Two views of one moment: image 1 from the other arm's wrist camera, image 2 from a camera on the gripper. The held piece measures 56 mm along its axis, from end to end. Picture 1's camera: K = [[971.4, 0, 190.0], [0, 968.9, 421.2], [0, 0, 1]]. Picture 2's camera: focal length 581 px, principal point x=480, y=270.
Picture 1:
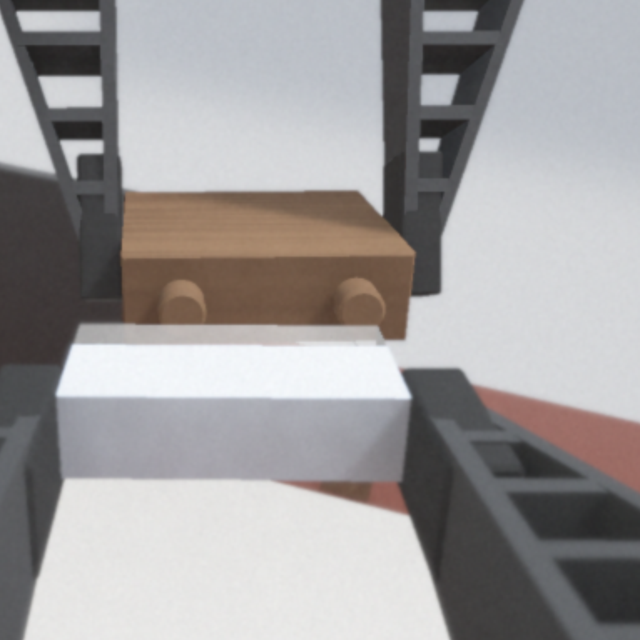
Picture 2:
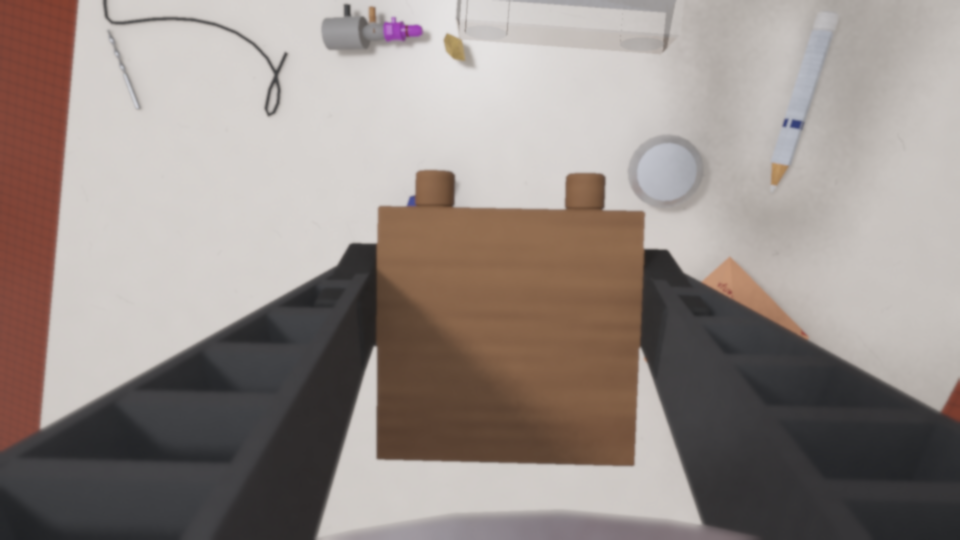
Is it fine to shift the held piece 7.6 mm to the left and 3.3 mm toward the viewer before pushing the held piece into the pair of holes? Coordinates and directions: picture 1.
Not yet. Tilt the held piece's back end 3° to the right, pivoting on its leading end. Then make that move, and push it straight in.
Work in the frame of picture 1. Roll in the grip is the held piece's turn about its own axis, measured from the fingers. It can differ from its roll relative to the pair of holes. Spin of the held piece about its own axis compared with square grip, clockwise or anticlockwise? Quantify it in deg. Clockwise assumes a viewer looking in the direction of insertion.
0°
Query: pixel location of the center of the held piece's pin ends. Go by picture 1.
x=272, y=314
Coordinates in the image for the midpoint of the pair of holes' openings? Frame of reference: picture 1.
x=227, y=361
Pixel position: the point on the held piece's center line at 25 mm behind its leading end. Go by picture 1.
x=256, y=269
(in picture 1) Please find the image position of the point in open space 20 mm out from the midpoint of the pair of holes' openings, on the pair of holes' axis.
x=224, y=312
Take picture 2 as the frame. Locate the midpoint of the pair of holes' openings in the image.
x=563, y=38
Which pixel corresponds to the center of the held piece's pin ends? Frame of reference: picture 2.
x=510, y=172
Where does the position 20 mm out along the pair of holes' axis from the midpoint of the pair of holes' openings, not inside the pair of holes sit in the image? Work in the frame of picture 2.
x=554, y=145
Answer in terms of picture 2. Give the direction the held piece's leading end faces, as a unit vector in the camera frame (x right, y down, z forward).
[0.02, -1.00, -0.08]
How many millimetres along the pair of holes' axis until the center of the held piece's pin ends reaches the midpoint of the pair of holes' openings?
25.7 mm
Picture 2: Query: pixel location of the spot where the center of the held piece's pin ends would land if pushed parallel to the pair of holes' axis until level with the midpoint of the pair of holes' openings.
x=521, y=39
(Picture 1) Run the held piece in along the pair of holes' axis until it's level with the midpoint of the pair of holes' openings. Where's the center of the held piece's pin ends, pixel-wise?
x=284, y=375
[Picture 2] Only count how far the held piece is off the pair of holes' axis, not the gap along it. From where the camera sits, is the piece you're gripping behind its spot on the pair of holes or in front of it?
Behind
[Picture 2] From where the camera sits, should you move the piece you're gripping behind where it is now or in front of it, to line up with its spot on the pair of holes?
In front
